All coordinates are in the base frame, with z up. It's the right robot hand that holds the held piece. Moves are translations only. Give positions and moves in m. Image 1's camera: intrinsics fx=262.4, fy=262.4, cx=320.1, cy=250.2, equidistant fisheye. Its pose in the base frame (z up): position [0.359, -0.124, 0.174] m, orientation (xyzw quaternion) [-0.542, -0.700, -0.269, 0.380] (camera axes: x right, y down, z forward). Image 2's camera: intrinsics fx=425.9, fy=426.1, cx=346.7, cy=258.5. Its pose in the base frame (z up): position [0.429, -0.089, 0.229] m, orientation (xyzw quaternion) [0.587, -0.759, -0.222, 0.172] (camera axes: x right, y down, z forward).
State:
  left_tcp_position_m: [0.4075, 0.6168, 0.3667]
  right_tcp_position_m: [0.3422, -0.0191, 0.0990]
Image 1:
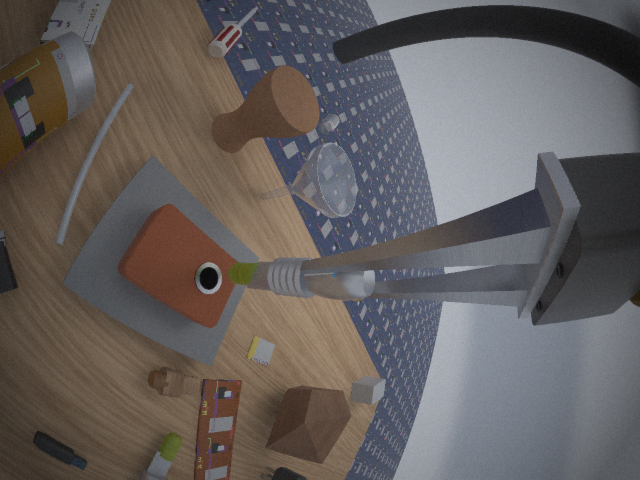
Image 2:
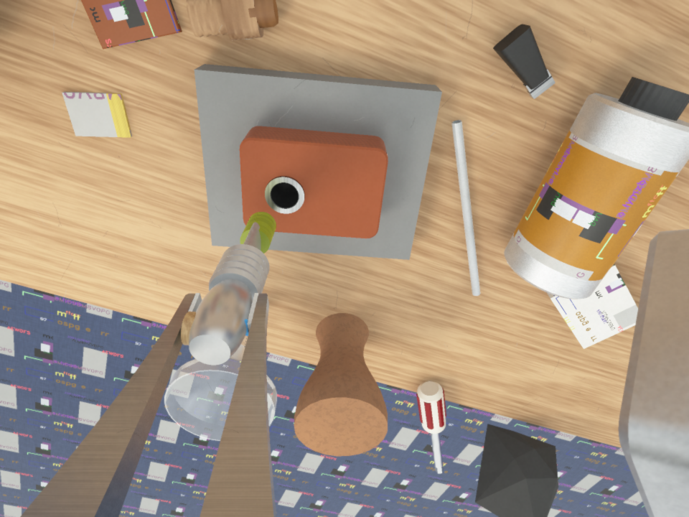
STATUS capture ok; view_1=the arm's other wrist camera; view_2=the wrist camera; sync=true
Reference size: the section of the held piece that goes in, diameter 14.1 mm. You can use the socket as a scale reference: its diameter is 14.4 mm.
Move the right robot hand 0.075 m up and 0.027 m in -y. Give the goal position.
[0.3422, -0.0461, 0.1740]

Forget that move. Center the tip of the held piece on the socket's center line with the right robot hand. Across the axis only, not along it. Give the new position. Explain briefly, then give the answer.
Now at [0.3422, -0.0191, 0.0990]
Move by [0.0065, -0.0121, 0.0000]
x: 0.3422 + 0.0065 = 0.3487
y: -0.0191 - 0.0121 = -0.0312
z: 0.0990 + 0.0000 = 0.0990
Final answer: [0.3487, -0.0312, 0.0990]
